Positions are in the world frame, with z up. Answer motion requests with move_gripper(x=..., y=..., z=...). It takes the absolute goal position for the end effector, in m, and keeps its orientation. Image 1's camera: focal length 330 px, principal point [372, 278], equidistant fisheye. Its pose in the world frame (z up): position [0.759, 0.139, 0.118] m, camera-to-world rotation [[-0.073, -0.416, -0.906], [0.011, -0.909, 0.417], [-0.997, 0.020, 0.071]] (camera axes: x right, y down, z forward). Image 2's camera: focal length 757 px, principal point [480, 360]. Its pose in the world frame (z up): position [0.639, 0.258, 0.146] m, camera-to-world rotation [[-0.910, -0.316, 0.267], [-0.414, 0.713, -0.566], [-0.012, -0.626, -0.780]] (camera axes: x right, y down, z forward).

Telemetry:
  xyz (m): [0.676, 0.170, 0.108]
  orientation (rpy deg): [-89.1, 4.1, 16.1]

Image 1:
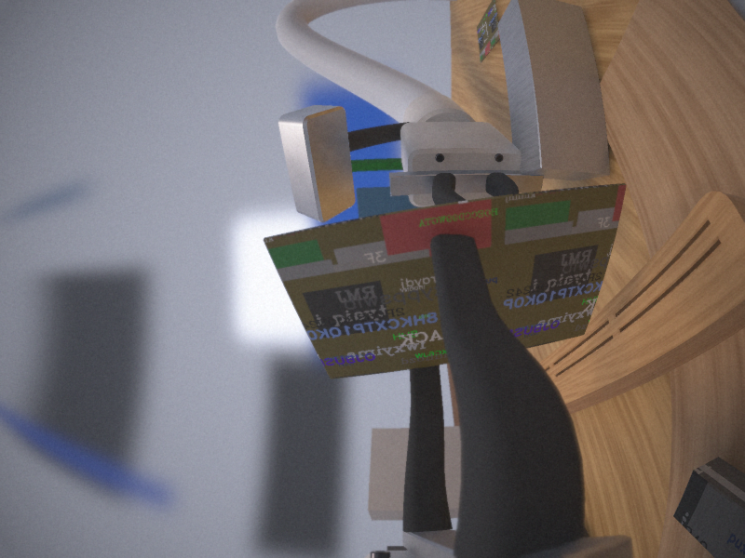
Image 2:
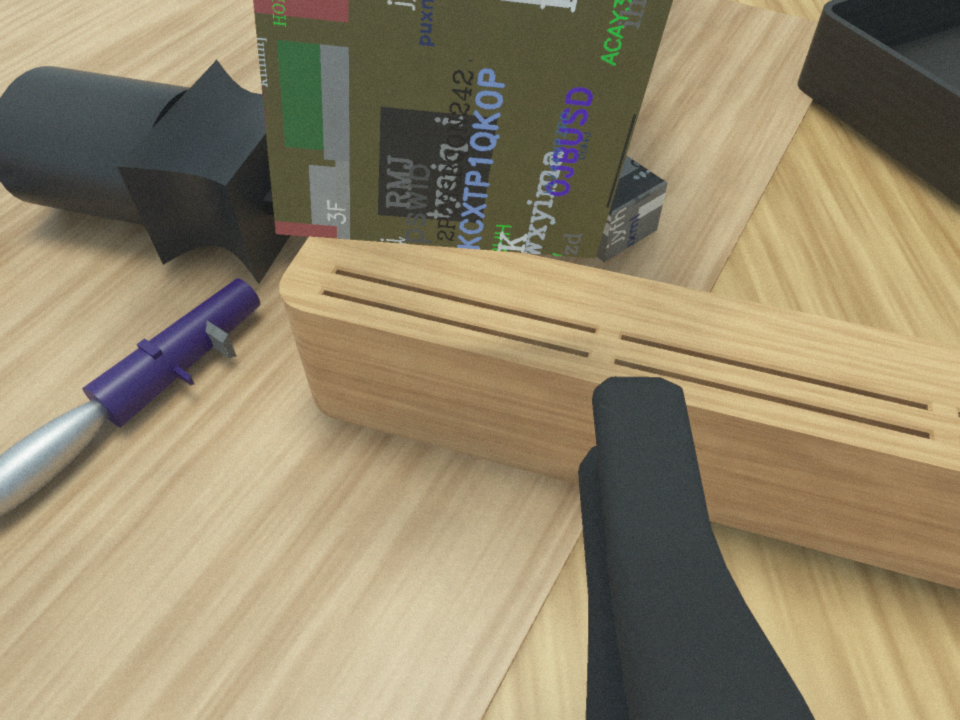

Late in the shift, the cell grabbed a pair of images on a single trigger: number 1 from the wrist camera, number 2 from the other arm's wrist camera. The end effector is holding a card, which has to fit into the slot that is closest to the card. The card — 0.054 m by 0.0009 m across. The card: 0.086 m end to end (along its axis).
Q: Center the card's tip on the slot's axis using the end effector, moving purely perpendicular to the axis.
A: move_gripper(x=0.676, y=0.168, z=0.108)
